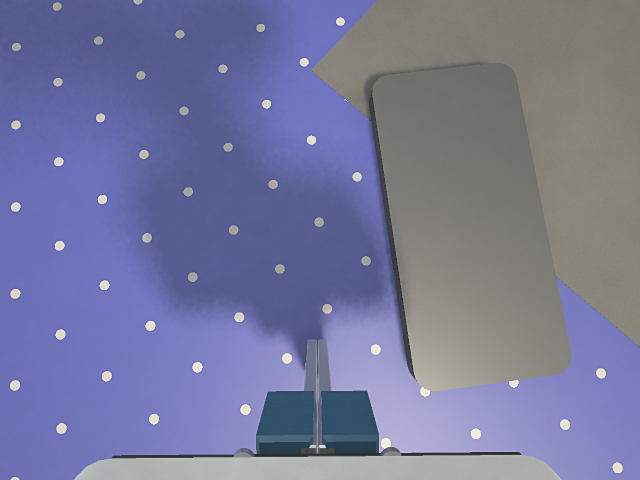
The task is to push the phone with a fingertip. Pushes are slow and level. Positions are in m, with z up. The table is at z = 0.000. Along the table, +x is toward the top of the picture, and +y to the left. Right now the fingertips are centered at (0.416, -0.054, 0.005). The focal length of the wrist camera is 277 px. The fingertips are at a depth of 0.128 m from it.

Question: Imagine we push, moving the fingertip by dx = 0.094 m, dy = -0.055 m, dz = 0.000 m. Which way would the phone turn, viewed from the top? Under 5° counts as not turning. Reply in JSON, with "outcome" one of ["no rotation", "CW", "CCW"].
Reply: {"outcome": "CW"}
